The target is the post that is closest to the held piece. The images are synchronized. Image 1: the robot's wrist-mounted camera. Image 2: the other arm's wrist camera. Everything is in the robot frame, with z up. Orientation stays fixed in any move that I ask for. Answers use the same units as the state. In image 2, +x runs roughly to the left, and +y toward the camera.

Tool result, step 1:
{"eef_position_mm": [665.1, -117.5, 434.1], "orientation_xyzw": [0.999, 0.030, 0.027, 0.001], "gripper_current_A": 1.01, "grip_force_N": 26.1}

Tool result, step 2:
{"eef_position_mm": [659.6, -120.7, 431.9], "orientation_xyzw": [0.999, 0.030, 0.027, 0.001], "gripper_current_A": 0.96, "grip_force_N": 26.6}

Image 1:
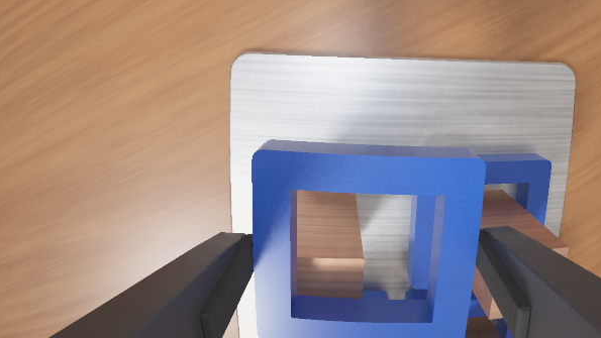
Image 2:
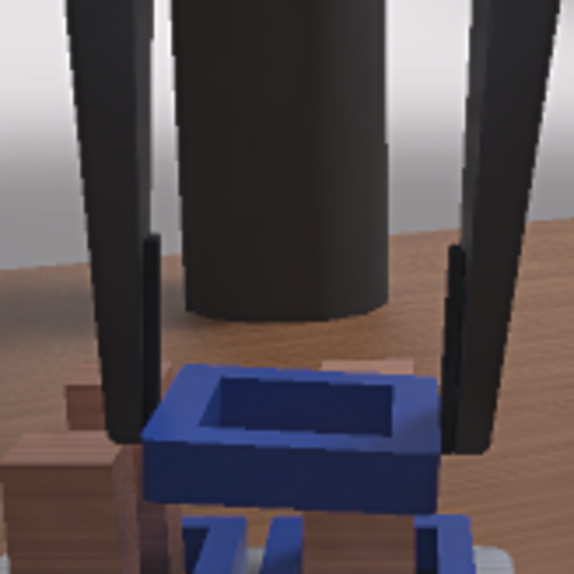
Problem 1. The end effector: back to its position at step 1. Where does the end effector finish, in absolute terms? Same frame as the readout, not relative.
[665.1, -117.5, 434.1]
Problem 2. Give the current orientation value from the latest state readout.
[0.999, 0.030, 0.027, 0.001]
